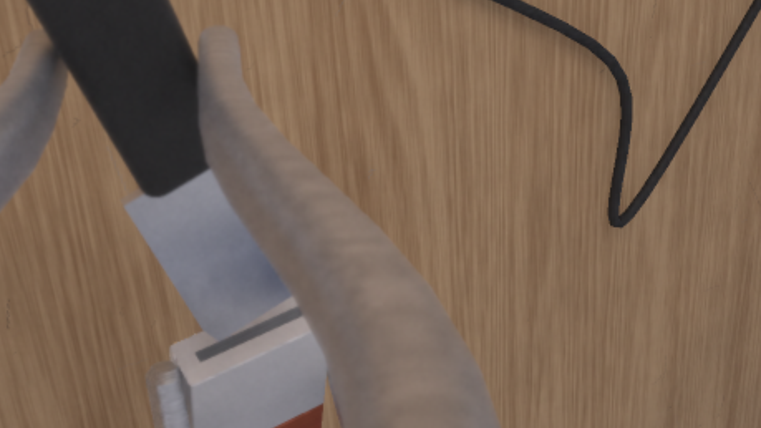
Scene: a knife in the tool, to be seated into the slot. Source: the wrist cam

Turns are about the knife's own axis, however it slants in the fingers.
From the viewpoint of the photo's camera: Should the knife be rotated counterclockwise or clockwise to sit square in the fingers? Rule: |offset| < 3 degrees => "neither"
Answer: Clockwise

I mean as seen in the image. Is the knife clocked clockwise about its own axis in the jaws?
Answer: No

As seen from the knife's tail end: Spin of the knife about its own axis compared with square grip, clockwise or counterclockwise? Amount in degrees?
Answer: 26 degrees counterclockwise

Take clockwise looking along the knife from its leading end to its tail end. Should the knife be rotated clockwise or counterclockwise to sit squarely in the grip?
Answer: Counterclockwise
